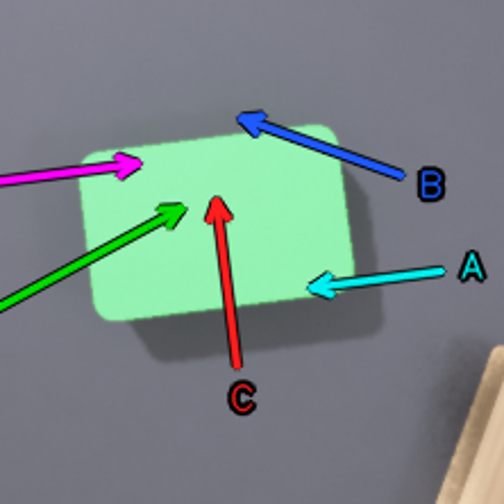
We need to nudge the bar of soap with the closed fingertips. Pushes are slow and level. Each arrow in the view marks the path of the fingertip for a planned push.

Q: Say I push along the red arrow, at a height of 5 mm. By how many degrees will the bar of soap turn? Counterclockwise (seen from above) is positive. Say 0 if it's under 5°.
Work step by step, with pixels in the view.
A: The push goes from (237, 365) to (216, 201).
In the view, it goes mostly up.
The center of mass is at (217, 221).
The push's line passes through the center of mass.
Pushing up, through the center of mass, slides it with almost no turn.
Answer: 0
